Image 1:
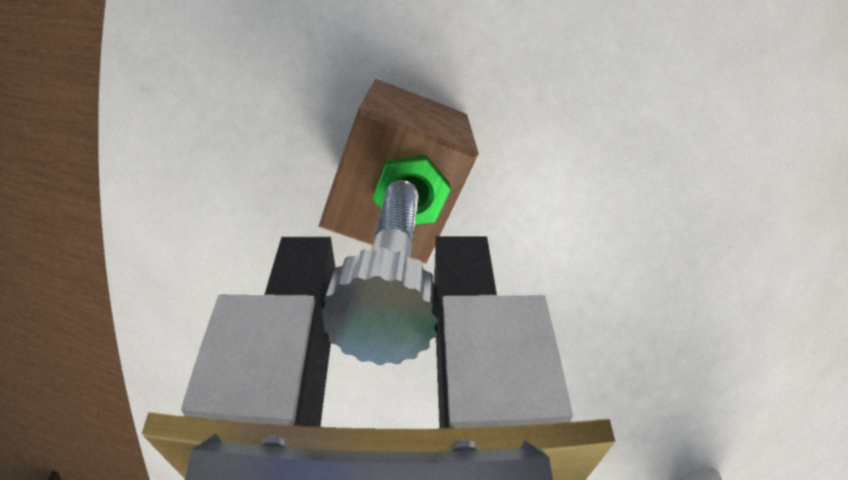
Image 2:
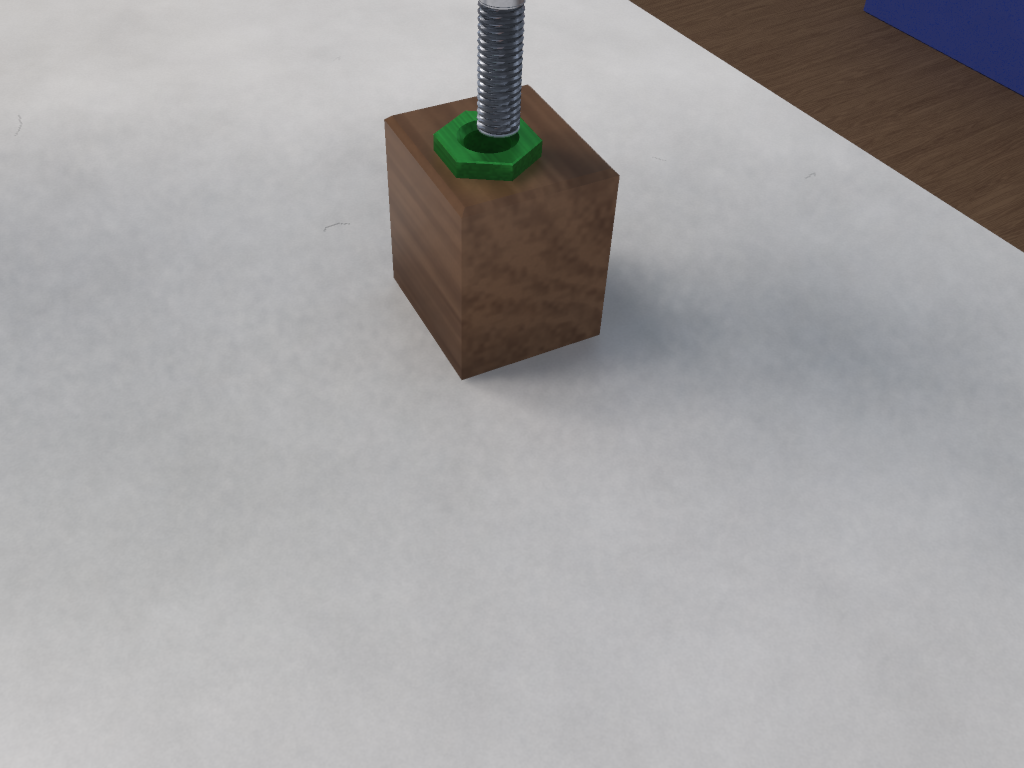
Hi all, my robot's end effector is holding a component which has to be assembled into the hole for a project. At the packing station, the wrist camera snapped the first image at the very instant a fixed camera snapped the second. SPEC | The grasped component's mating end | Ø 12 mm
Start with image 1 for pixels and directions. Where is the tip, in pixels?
(401, 194)

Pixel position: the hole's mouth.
(411, 194)

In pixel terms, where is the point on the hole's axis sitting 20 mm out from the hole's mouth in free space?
(409, 219)

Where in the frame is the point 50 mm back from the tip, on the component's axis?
(387, 273)

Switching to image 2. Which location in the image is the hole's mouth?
(487, 136)

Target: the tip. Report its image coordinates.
(498, 128)

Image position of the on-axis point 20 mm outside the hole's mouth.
(489, 67)

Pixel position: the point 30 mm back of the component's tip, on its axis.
(501, 19)

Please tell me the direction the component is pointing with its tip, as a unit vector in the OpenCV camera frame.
[-0.03, 0.74, 0.67]

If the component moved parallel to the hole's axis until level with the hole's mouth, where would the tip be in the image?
(498, 132)

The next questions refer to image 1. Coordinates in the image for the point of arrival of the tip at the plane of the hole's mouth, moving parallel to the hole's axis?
(402, 192)

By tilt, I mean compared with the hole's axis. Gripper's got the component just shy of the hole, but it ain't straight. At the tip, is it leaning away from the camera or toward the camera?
Toward

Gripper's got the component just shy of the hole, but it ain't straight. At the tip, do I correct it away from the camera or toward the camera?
Away

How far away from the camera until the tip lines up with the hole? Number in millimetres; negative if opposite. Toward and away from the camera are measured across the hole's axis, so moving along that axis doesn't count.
0

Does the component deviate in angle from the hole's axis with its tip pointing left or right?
Right

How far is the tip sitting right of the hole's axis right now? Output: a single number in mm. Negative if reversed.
-3

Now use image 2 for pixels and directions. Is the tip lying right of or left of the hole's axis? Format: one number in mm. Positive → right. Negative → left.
3
